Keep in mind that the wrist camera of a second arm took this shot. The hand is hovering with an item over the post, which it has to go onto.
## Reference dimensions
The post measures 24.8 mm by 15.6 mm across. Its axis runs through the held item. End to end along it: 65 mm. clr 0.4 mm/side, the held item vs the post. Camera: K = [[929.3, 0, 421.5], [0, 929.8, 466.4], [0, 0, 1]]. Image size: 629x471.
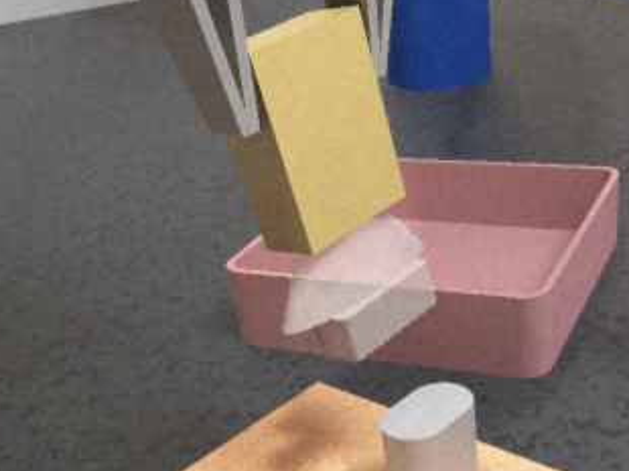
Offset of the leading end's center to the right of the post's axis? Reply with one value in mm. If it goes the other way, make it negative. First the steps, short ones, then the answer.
Leading end at [368, 326], post at [427, 410]
Gap along the axis ≈ 13.7 mm
Pushed straight on, it lands at [375, 376]
Its miss has a component of 47.3 px to the left
Scale that way ≈ 4.26 px/mm
Offset = 47.3 / 4.26 = 11.1 mm
Answer: -11.1
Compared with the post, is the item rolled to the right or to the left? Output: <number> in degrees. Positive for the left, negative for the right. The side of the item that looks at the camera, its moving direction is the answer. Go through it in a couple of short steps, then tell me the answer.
Across its leading end, its midline runs from [326, 357] to [407, 297]
Matched to the post, that would run from [326, 357] to [407, 297]
So it's rolled about 0°
Answer: 0
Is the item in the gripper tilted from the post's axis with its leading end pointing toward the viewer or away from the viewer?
Toward
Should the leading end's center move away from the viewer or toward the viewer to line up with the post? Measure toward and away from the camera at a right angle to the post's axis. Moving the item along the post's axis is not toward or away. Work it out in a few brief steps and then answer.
Leading end at [368, 326], post at [427, 410]
Gap along the axis ≈ 13.7 mm
Pushed straight on, it lands at [375, 376]
Its miss has a component of 39.8 px away from the viewer
Scale that way ≈ 2.25 px/mm
Offset = 39.8 / 2.25 = 17.7 mm
Answer: Toward
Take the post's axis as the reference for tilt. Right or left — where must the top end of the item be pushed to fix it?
It must be pushed to the right.
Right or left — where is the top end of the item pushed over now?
It is pushed over to the left.
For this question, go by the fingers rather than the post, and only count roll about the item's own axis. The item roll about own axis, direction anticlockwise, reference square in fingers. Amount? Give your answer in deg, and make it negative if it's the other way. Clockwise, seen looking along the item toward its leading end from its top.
0
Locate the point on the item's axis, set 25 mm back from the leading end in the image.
[338, 225]
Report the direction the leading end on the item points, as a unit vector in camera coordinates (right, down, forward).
[0.23, 0.80, 0.55]
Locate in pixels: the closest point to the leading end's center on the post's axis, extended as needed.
[421, 357]
